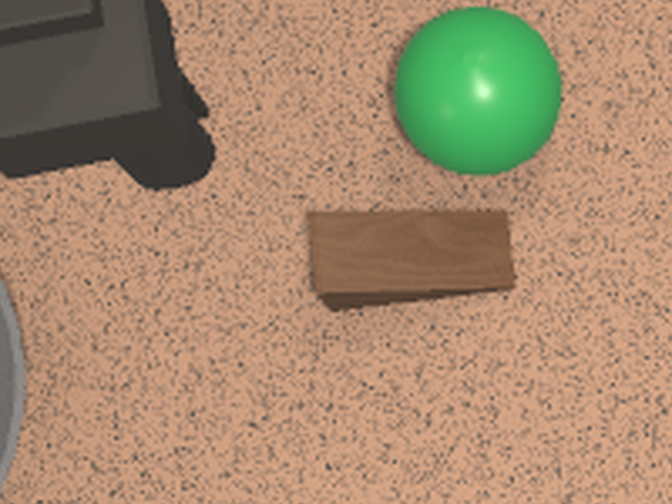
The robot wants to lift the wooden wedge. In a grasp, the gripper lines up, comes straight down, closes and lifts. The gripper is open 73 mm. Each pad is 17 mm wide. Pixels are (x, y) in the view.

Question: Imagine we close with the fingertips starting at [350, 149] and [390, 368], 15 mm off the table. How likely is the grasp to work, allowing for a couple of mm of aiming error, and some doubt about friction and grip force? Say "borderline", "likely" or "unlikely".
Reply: likely
